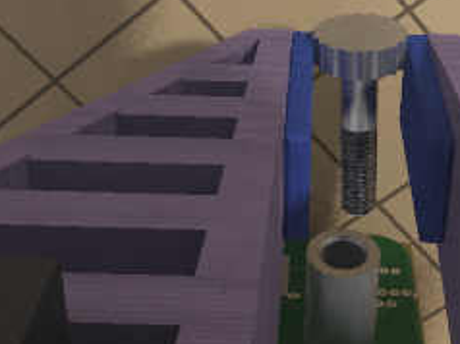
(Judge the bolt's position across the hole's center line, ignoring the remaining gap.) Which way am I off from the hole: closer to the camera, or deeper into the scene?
Closer to the camera.
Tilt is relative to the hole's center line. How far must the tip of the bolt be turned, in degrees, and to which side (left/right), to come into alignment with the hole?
2 degrees, left
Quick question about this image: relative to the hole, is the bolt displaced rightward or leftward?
It's displaced rightward.
